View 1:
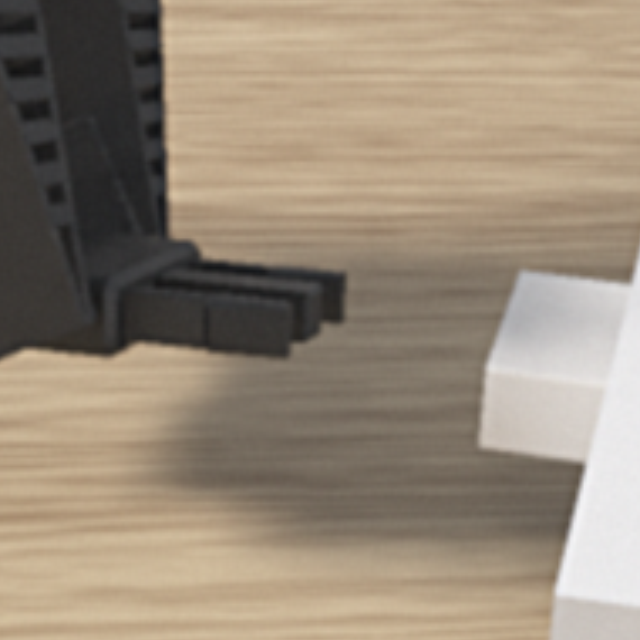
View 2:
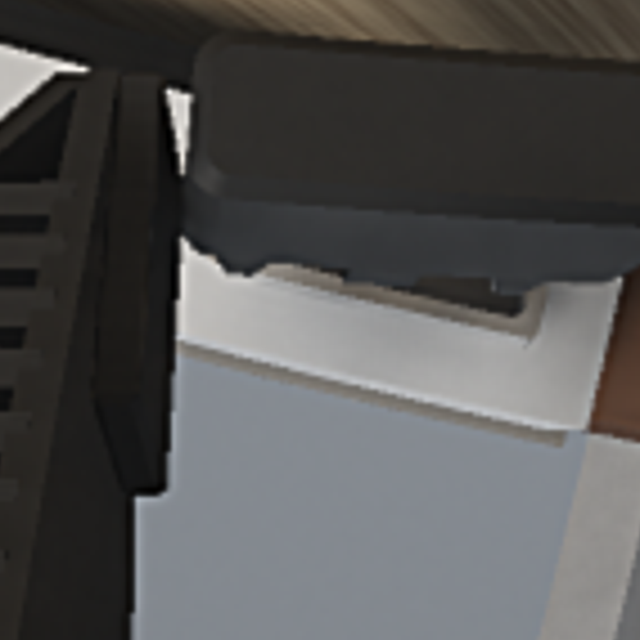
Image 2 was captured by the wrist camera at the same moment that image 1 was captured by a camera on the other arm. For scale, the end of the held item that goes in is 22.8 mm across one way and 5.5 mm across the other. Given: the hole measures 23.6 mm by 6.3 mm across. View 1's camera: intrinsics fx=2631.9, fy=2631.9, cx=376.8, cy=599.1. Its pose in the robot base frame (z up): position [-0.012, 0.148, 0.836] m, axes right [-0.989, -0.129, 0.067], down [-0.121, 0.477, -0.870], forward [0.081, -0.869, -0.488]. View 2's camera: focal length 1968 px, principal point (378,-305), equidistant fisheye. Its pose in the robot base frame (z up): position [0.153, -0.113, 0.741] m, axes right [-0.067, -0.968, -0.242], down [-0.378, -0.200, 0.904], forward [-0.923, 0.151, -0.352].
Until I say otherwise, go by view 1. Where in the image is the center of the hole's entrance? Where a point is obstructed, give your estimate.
(501,356)

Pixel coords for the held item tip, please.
(316,314)

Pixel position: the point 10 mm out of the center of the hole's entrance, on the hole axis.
(404,343)

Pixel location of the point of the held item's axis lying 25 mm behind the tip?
(91,291)

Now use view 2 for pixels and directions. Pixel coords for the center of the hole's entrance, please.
(384,246)

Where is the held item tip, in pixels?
(376,246)

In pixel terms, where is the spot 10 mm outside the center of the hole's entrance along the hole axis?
(382,234)

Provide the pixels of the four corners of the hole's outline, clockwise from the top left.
(248,172), (542,242), (523,320), (227,248)

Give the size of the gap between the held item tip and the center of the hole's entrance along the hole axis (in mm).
19.4 mm

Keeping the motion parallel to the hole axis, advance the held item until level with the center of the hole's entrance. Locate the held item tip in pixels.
(382,270)

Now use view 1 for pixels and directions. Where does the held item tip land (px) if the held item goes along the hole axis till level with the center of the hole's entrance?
(502,339)

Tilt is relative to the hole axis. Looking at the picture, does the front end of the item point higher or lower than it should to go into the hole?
higher

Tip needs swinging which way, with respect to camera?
Away from the camera.

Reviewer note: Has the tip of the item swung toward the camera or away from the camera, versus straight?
The tip has swung 8° toward the camera.

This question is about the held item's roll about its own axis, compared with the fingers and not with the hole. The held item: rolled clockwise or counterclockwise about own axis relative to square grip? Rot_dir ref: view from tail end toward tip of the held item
Clockwise

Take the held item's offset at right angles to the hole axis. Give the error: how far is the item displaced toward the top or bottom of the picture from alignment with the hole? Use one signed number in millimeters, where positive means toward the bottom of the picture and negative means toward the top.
-1.8 mm

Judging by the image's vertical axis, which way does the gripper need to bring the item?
Down

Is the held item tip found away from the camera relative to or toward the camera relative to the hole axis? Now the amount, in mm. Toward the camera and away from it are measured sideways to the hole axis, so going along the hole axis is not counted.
Toward, 0.5 mm

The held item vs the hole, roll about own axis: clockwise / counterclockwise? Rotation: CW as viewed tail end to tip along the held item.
Counterclockwise

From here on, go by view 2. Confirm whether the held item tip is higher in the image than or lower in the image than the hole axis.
Lower

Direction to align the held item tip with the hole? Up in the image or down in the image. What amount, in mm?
Up, 1.8 mm
